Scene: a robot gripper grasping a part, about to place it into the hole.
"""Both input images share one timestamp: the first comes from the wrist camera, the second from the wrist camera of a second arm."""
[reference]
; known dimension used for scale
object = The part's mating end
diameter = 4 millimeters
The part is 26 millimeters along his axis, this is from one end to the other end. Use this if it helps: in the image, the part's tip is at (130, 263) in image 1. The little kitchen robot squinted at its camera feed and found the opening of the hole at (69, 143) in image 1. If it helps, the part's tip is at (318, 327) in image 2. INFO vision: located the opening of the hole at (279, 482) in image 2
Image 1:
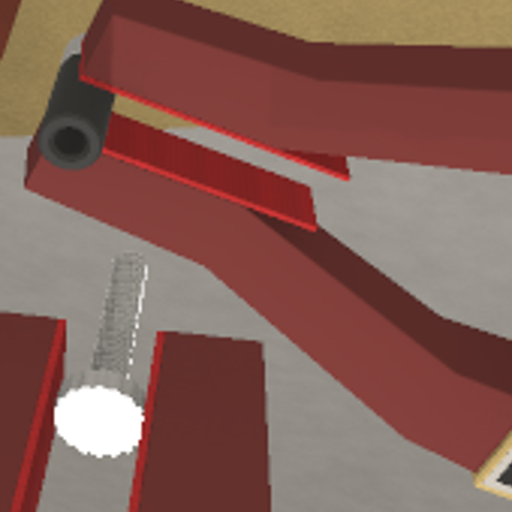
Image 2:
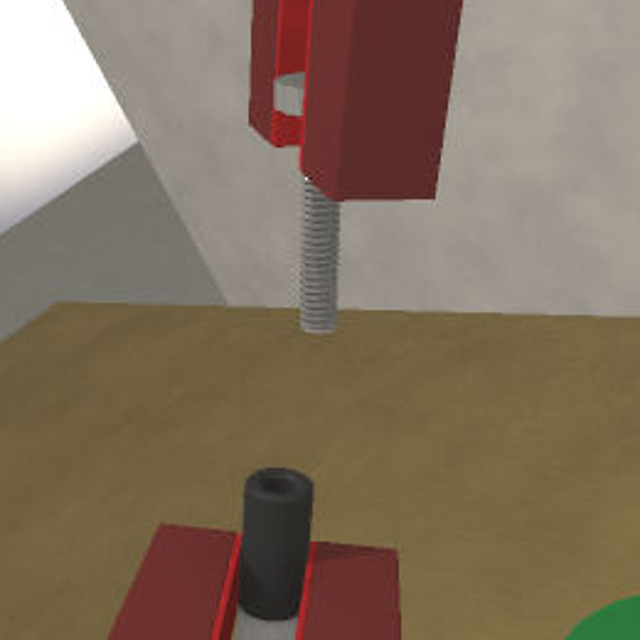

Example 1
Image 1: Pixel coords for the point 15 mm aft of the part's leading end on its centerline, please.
(113, 350)
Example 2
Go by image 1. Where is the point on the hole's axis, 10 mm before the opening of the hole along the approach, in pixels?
(57, 185)
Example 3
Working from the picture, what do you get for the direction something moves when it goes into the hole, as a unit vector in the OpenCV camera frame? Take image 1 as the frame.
[0.15, -0.51, 0.84]
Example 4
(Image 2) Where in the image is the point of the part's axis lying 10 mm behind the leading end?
(320, 236)
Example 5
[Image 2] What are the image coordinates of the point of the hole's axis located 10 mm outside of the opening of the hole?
(284, 407)
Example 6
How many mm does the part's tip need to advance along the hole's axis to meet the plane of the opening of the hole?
24.2 mm
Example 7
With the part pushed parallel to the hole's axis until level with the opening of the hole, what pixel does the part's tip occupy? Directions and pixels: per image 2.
(303, 526)
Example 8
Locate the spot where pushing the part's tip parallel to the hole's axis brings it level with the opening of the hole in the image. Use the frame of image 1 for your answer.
(152, 153)
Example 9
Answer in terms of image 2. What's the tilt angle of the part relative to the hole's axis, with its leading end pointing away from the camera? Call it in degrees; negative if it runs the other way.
+1
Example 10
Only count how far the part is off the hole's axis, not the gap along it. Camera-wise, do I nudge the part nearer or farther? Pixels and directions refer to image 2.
farther
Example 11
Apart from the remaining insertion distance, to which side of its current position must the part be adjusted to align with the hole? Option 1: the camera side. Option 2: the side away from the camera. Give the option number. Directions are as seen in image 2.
2
